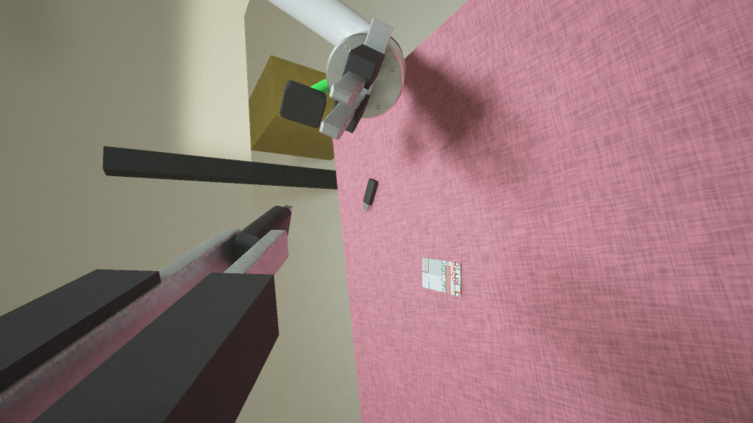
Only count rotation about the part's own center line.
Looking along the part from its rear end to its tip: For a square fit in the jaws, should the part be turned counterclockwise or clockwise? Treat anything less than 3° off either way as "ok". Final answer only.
Counterclockwise
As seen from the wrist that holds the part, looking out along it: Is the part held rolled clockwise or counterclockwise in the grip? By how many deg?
12° clockwise
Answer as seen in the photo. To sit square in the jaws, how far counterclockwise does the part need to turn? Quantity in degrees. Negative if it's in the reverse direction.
12
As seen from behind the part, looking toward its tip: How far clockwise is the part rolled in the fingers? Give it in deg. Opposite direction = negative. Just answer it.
12
